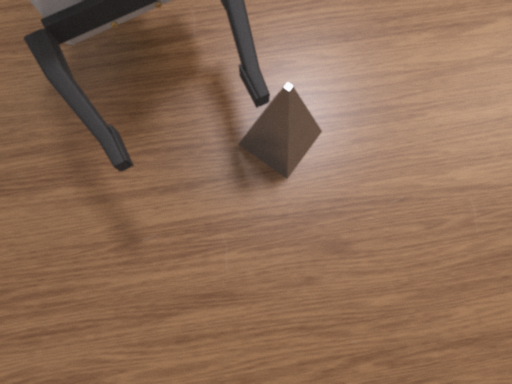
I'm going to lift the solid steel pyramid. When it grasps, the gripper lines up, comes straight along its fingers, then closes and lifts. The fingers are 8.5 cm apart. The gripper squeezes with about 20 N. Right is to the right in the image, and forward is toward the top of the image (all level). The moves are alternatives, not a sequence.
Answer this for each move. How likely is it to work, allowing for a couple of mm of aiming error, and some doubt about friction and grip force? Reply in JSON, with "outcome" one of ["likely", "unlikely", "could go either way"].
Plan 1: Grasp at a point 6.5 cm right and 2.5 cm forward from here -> {"outcome": "could go either way"}
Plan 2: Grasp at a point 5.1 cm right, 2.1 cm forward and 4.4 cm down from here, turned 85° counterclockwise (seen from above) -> {"outcome": "unlikely"}
